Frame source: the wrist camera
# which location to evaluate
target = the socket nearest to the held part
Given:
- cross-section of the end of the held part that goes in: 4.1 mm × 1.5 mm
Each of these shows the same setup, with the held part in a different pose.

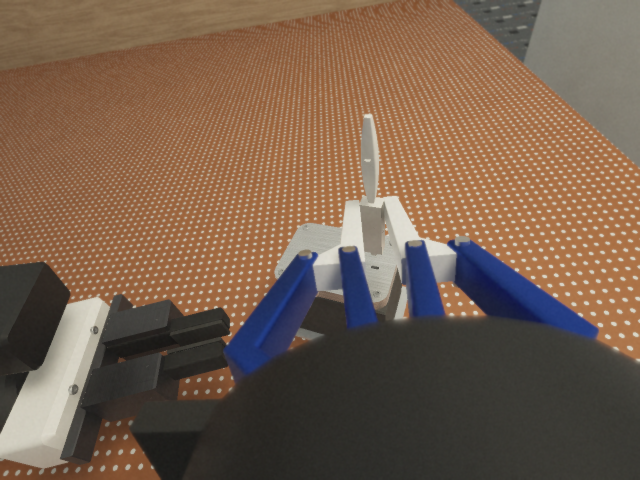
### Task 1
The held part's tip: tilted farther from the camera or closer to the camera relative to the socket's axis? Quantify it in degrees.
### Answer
0°

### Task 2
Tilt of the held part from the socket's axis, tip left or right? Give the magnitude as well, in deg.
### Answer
0°

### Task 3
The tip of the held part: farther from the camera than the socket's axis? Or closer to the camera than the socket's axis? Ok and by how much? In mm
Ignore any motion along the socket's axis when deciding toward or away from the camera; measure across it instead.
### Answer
closer, 0.1 mm

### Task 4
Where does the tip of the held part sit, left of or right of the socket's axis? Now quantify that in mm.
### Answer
0.0 mm

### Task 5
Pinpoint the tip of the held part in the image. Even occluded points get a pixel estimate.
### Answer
(374, 254)

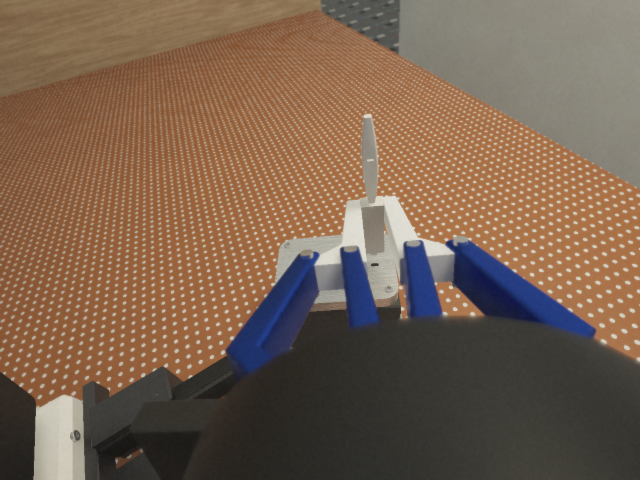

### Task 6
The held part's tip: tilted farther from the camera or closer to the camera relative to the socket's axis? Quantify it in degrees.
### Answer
0°

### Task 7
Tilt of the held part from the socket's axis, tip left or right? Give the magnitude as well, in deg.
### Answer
0°

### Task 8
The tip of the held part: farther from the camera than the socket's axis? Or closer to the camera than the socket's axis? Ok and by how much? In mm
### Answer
0.0 mm

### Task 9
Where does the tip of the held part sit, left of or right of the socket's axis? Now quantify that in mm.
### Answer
0.0 mm

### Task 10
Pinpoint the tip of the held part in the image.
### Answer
(374, 254)

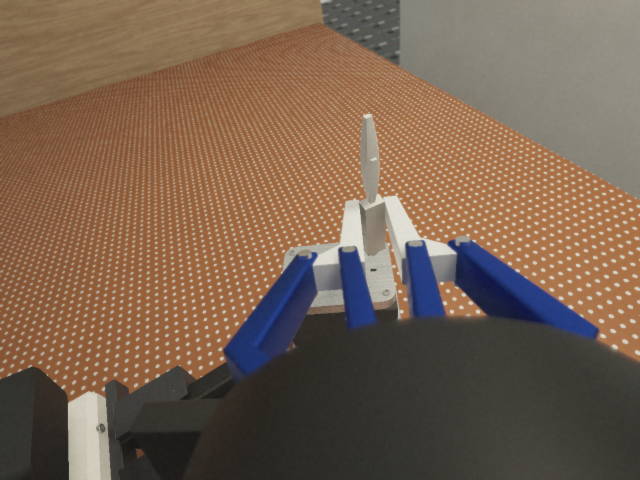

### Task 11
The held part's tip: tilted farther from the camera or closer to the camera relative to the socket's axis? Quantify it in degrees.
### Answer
farther, 1°

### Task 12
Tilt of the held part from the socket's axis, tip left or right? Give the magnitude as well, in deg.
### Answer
left, 1°

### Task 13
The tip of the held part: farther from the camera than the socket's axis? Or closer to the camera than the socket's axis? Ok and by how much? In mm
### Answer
closer, 6.3 mm

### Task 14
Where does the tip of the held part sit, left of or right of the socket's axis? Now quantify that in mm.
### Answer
right, 1.2 mm

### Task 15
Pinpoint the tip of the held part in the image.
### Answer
(374, 254)

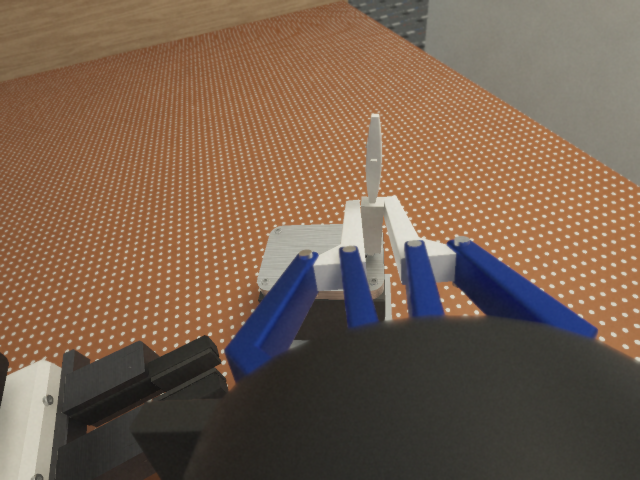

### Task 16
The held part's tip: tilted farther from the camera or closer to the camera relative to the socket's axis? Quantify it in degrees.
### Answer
0°

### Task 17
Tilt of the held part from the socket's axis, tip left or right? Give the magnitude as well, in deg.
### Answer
left, 3°

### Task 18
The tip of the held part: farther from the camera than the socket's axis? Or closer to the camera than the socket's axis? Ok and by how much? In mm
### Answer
closer, 0.1 mm

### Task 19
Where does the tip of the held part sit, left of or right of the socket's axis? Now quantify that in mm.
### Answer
right, 4.5 mm

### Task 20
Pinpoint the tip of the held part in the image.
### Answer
(370, 254)

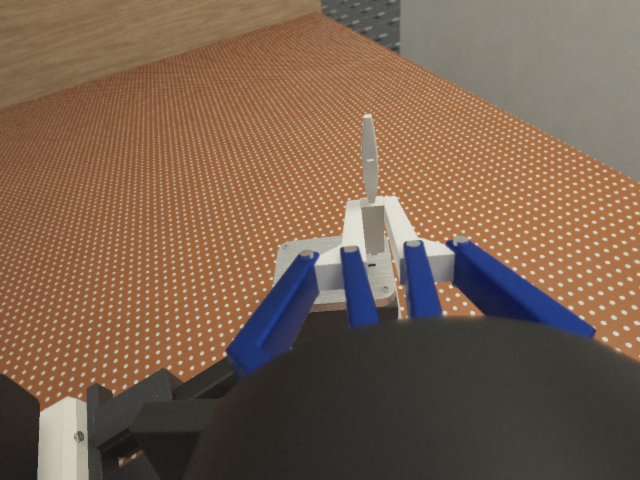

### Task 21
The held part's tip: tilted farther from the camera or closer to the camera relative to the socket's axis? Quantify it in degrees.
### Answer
0°

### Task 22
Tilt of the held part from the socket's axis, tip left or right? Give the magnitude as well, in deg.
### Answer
left, 1°

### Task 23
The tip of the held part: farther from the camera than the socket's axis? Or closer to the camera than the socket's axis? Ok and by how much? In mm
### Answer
closer, 0.5 mm

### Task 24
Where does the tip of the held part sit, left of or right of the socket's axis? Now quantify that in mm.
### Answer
right, 1.9 mm

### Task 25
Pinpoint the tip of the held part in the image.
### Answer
(374, 254)

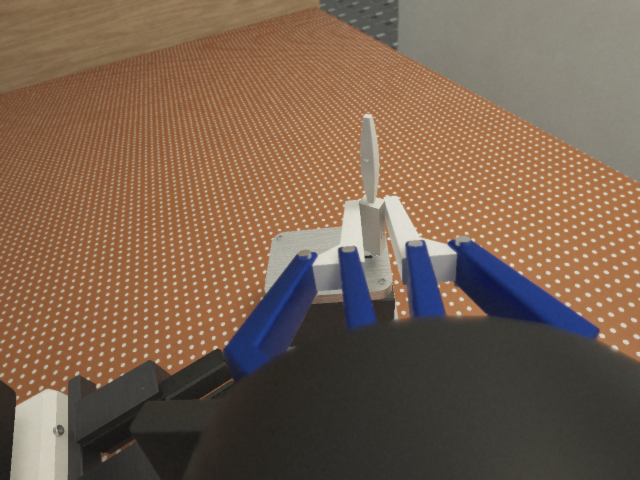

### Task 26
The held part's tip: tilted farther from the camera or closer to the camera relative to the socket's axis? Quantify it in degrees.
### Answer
0°

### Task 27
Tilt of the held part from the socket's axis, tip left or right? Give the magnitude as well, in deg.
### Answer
0°

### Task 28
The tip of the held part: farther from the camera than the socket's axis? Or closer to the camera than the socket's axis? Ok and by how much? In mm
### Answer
closer, 0.7 mm

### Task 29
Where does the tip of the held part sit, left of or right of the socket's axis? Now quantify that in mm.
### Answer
right, 3.3 mm

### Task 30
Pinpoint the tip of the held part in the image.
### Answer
(374, 254)
